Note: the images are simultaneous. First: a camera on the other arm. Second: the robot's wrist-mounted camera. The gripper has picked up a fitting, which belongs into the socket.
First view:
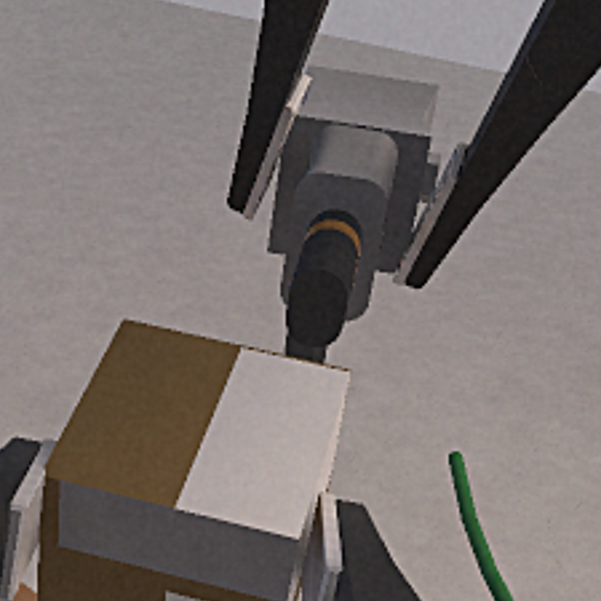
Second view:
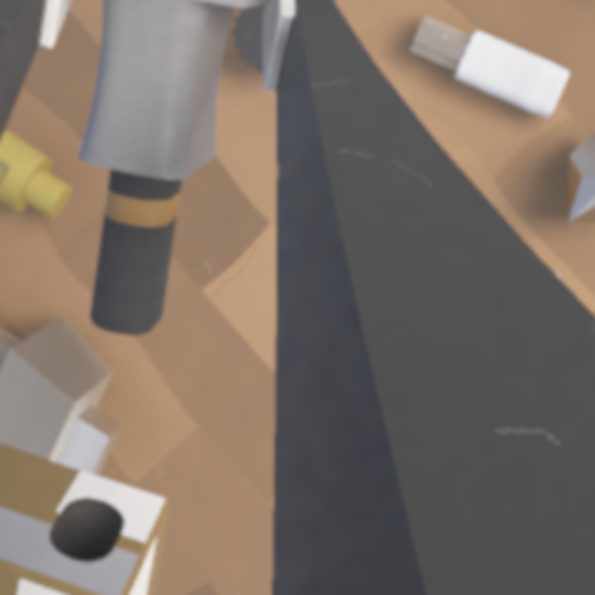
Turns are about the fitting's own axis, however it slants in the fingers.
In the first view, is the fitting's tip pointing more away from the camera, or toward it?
Toward

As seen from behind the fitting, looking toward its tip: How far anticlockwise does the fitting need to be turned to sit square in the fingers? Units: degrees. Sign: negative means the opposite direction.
14

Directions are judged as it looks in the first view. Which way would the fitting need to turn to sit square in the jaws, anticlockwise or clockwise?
Clockwise

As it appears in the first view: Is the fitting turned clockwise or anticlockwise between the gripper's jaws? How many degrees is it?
14° anticlockwise
